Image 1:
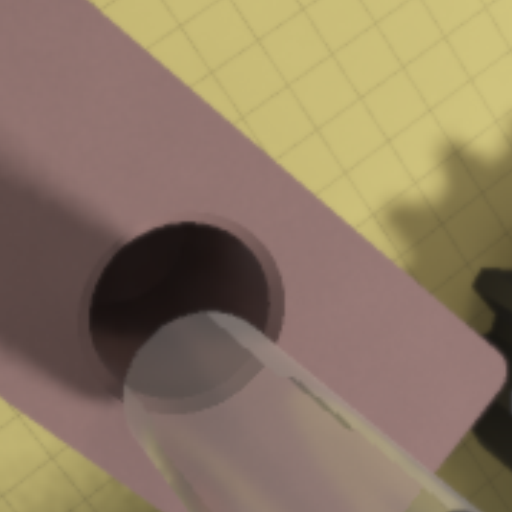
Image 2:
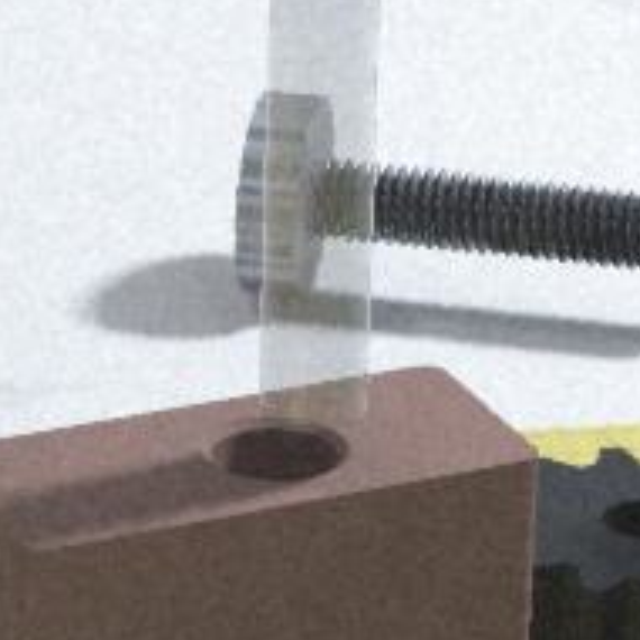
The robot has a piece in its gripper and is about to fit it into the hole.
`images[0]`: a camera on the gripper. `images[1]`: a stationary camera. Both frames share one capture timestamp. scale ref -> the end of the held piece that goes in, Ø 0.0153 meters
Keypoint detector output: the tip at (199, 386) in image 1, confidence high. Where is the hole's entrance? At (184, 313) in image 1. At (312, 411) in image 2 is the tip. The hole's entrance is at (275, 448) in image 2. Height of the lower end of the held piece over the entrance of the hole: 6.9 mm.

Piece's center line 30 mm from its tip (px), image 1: (297, 489)
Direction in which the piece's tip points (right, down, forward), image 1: [-0.46, -0.08, 0.88]
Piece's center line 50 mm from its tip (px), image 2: (322, 74)
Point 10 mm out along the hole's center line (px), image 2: (277, 383)
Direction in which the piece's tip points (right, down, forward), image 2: [-0.04, 0.95, 0.30]
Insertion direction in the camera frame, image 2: [-0.04, 0.94, 0.33]
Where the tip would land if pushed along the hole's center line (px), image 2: (311, 455)
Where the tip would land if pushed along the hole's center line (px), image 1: (184, 366)

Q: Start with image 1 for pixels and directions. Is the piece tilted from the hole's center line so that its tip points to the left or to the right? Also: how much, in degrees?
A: Left, 2 degrees

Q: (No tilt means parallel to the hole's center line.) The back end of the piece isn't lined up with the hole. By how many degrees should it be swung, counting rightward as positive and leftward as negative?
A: -2°

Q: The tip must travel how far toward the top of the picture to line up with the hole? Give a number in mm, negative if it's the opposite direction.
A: 5.5

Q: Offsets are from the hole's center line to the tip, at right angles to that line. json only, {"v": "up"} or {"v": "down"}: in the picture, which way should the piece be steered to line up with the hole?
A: {"v": "up"}
